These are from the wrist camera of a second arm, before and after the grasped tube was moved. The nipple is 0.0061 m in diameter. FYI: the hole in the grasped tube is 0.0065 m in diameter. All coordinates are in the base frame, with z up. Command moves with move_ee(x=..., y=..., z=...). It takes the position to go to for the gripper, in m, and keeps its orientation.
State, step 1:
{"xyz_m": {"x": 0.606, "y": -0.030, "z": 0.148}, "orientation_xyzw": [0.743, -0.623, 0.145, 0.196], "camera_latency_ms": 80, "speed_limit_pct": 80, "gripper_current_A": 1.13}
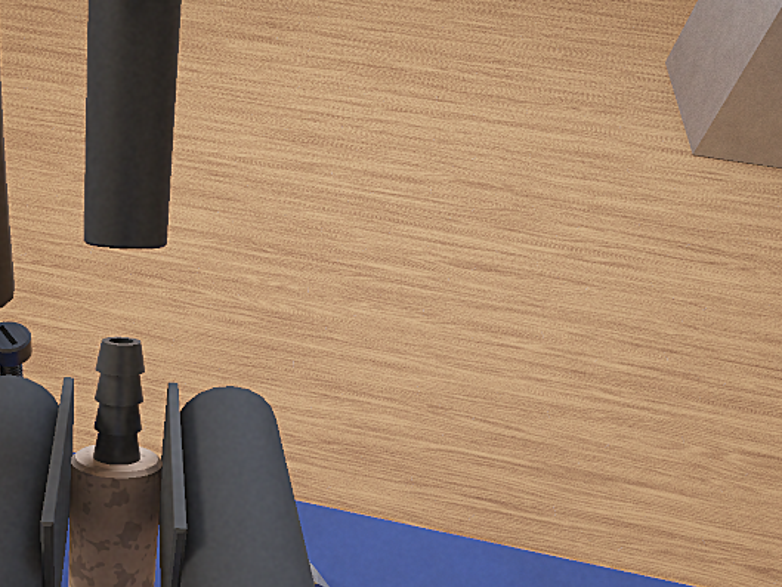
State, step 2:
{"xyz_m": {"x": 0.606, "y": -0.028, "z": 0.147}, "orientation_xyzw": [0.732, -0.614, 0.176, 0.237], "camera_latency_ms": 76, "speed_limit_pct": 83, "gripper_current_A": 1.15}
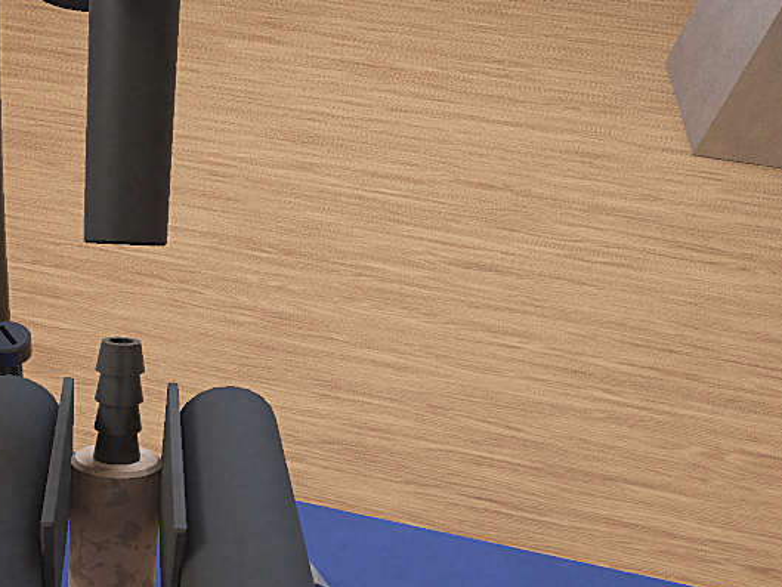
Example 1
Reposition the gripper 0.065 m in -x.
move_ee(x=0.541, y=-0.028, z=0.147)
